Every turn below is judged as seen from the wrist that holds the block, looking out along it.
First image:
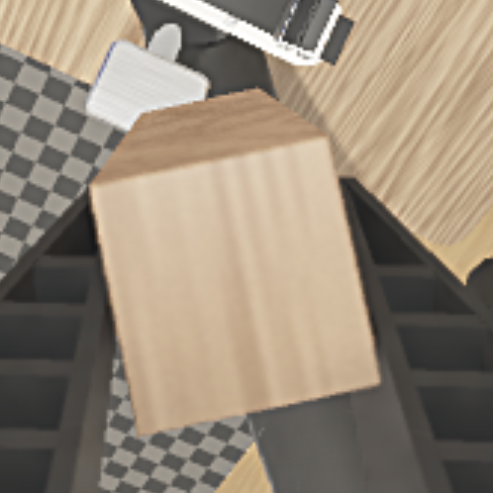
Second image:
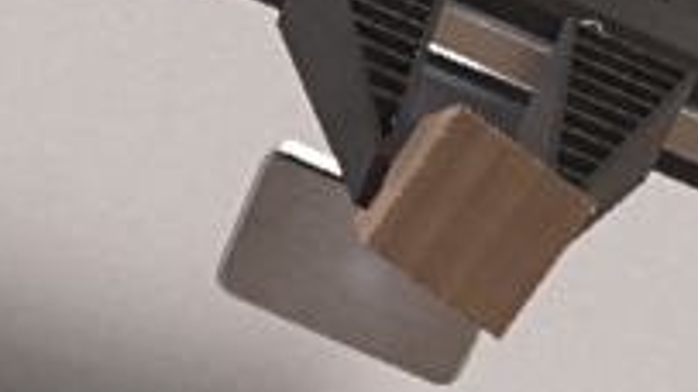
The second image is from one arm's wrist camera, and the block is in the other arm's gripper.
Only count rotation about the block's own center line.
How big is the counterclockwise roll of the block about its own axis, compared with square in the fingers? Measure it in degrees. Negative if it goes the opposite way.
13
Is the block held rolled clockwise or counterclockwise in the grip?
Counterclockwise
